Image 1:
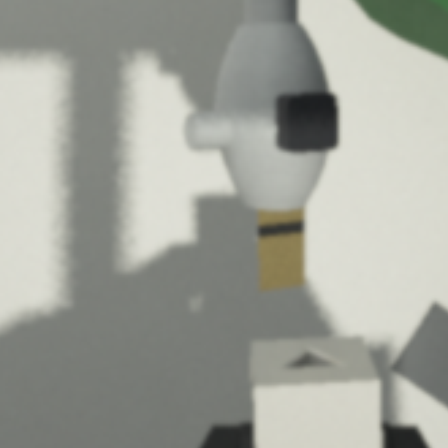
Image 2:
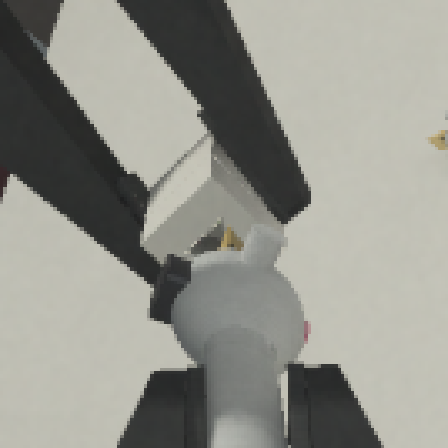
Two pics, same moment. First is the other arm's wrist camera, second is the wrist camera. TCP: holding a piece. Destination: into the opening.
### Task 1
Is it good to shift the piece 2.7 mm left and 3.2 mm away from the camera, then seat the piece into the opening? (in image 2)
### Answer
No. Tilt the piece's rear end 2 degrees toward the camera, pivoting on its leading end. Turn it 23 degrees clockwise, as seen from its rear end. Then make that move, and guide it straight in.

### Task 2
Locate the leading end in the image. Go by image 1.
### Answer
(276, 285)

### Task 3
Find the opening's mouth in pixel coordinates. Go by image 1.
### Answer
(311, 359)

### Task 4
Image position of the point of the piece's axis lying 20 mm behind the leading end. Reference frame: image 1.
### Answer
(273, 124)

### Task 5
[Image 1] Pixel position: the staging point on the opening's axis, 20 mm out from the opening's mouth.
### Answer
(307, 202)

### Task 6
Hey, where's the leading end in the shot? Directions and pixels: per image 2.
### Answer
(232, 249)

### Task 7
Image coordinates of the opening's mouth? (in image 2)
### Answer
(213, 247)

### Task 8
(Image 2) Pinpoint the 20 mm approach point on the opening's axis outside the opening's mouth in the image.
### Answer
(213, 299)

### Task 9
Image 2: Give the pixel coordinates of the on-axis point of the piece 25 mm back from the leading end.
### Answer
(238, 327)

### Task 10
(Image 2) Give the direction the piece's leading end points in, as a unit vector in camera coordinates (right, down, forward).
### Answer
[-0.05, -0.12, 0.99]

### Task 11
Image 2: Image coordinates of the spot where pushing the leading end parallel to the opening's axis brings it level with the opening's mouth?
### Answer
(231, 226)

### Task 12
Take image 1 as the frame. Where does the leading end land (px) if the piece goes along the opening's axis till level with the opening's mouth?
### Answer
(278, 362)

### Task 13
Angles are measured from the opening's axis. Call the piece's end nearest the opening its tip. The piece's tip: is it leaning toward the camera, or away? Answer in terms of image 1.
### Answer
toward
